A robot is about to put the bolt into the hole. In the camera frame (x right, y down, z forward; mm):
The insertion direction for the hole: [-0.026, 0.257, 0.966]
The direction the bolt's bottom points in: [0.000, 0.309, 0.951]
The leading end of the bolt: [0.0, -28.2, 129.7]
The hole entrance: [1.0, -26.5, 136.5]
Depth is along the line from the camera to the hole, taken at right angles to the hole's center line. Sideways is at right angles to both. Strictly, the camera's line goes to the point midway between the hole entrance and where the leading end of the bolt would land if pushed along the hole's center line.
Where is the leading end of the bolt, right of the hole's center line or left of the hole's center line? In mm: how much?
left, 1.2 mm
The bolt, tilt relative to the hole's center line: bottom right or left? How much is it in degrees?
right, 2°
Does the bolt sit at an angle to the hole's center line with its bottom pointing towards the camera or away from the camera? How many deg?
towards, 3°
